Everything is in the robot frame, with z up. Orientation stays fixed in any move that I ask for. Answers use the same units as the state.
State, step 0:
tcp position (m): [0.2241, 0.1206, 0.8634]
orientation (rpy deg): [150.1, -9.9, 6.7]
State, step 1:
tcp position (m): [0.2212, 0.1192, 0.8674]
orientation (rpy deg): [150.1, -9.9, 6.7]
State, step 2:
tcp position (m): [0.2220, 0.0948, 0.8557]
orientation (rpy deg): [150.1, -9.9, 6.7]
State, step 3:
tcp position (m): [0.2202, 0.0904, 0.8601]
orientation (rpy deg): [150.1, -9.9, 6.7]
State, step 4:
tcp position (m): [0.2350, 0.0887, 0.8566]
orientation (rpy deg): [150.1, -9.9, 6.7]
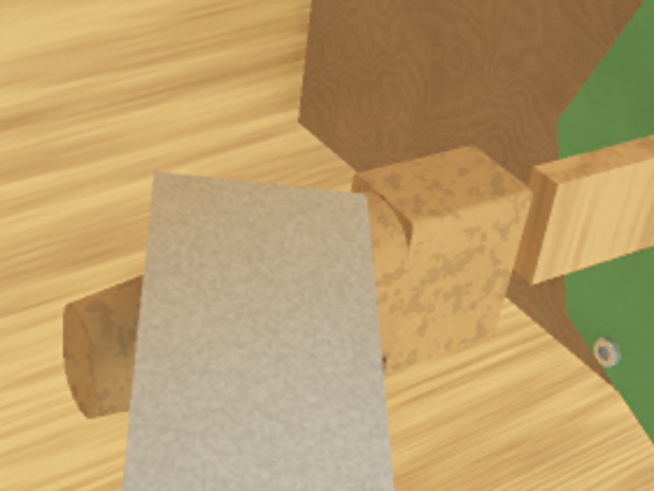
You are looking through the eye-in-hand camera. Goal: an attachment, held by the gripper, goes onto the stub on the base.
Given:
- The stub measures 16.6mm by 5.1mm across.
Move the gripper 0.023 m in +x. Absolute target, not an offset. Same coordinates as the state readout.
[0.2580, 0.0887, 0.8566]

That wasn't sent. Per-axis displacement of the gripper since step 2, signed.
[0.0130, -0.0061, 0.0009]

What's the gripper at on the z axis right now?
0.8566 m
